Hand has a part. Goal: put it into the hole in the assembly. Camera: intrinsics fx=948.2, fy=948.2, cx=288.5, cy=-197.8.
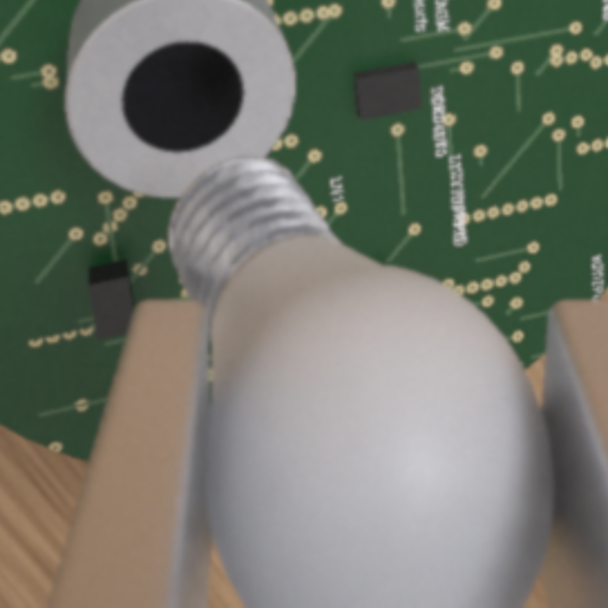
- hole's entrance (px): (183, 97)
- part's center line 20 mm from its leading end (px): (319, 362)
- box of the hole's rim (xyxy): [121, 41, 244, 152]
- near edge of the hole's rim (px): (172, 42)
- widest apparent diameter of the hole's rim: 125 px
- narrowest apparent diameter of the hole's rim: 109 px
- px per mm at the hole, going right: 8.6
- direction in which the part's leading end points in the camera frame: [-0.40, -0.18, 0.90]
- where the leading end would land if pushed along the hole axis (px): (210, 110)
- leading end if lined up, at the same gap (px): (201, 203)
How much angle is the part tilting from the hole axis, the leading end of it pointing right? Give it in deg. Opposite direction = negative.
-12
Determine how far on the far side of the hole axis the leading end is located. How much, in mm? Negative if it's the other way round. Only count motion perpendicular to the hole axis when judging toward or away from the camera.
2
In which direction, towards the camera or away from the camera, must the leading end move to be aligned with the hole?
towards
